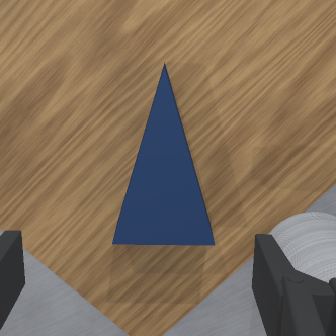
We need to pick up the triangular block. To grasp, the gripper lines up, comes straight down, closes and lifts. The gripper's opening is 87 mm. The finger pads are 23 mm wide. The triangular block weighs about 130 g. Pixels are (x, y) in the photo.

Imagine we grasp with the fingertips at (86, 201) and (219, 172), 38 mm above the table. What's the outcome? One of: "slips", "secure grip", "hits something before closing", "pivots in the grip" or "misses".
misses
